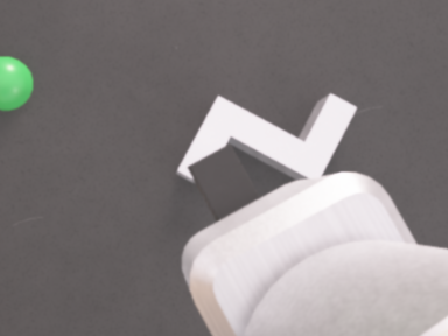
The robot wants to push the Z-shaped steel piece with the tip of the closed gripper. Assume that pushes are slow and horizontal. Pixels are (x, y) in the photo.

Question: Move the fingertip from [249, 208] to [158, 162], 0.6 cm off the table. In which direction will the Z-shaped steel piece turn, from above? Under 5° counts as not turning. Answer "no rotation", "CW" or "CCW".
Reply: CW
